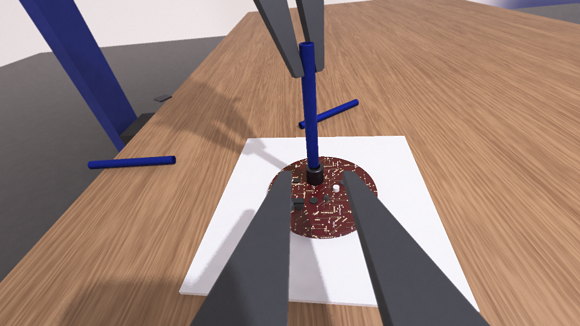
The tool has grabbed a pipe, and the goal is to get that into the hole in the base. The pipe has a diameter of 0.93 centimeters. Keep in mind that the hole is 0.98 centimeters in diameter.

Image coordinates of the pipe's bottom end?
[313, 164]
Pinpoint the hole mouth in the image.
[314, 166]
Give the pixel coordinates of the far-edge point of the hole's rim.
[314, 162]
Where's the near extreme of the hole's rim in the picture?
[314, 169]
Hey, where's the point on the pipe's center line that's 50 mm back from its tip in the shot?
[310, 109]
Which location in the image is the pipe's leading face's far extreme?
[313, 160]
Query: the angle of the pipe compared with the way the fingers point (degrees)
21°
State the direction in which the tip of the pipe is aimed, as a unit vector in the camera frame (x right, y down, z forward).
[0.08, 0.77, 0.63]
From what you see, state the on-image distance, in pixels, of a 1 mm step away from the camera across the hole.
0.8
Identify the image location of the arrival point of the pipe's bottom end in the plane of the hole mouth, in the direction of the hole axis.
[313, 167]
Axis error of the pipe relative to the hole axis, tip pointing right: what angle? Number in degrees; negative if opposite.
0
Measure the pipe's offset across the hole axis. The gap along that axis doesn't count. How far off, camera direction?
2 mm too close to the camera.
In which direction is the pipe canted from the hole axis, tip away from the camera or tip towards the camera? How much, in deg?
0°
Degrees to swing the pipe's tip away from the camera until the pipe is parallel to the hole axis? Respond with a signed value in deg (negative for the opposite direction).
0
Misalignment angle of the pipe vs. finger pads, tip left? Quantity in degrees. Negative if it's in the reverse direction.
0
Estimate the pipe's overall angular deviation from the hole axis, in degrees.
0°
